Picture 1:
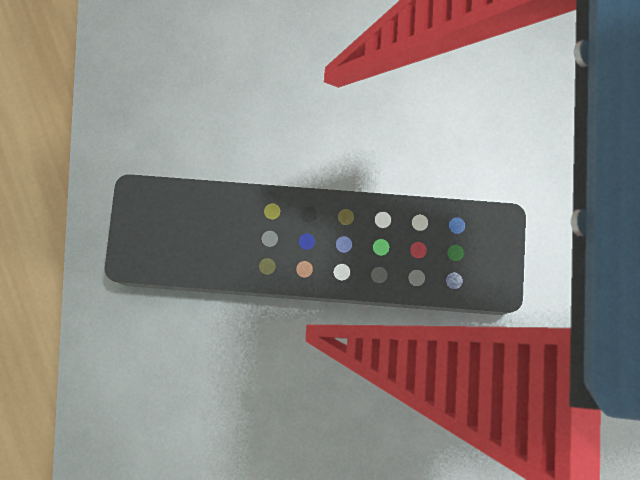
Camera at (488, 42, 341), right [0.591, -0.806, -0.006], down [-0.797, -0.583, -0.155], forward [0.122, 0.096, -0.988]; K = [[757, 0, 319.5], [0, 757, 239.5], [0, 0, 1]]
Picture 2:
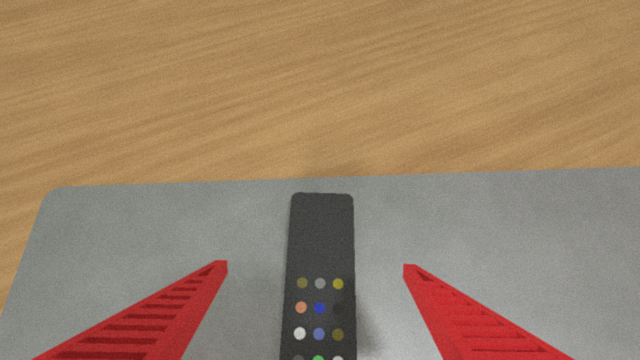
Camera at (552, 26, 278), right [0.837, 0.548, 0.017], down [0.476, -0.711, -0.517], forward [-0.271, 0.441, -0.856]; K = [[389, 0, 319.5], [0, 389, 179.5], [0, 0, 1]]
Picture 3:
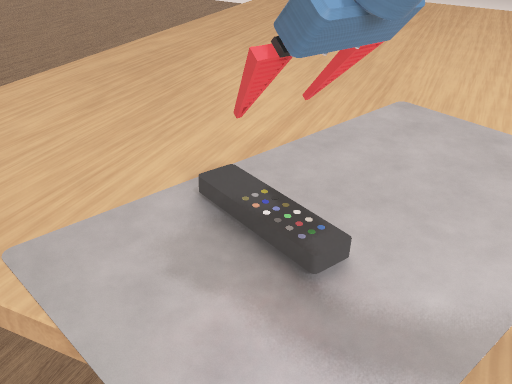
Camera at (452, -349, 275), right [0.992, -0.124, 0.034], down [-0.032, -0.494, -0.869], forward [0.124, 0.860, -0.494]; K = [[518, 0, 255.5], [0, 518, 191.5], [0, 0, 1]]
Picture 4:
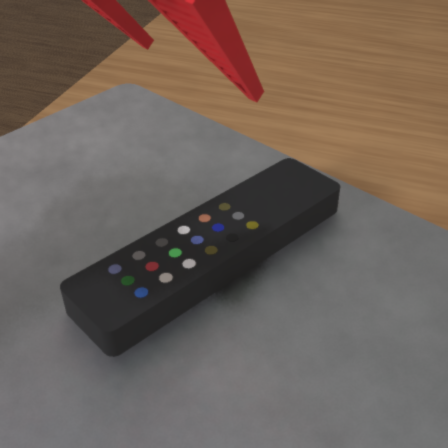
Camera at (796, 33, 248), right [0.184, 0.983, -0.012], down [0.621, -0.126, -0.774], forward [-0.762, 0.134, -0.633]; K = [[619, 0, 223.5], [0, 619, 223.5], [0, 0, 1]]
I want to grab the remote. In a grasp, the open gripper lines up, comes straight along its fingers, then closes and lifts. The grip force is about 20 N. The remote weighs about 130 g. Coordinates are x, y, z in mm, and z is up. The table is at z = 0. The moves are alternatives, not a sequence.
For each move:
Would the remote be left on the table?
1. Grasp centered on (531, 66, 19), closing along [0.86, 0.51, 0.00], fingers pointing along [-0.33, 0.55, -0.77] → No.
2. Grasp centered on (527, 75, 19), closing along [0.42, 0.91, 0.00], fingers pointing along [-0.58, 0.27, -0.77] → Yes.
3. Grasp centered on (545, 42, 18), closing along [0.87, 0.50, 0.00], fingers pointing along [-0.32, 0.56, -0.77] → No.
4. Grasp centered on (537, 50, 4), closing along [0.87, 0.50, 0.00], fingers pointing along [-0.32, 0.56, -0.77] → No.
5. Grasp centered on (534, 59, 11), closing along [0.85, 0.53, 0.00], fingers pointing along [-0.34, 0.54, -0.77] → No.
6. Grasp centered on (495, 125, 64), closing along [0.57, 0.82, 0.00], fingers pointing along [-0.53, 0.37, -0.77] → Yes.
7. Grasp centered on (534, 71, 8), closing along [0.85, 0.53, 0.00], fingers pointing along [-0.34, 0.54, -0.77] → No.
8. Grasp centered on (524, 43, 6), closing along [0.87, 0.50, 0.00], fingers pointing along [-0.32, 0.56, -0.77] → Yes.
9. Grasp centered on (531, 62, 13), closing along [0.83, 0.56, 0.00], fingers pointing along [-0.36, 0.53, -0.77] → No.
